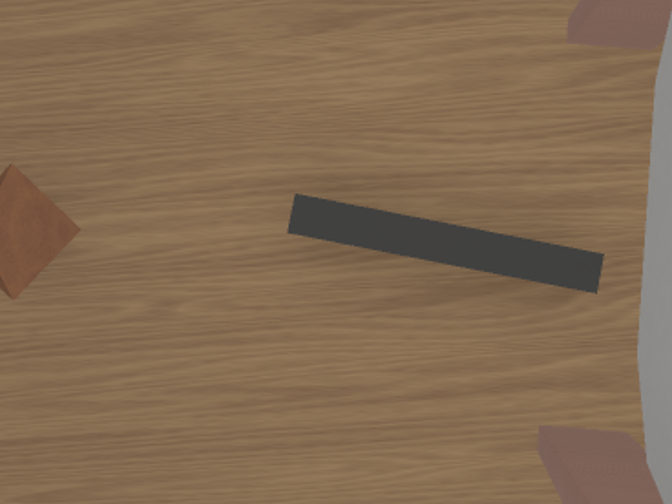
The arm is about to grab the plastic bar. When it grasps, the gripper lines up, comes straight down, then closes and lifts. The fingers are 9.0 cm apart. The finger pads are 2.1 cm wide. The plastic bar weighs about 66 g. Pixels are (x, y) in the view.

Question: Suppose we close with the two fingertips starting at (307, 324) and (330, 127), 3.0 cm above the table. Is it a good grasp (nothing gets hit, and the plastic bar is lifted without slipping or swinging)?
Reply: No
